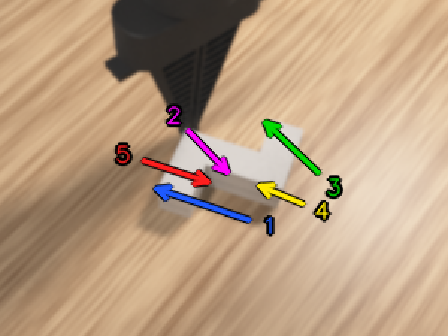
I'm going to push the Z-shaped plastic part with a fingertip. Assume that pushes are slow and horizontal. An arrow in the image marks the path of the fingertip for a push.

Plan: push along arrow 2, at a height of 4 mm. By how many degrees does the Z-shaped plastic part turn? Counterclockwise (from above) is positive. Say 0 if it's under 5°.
17
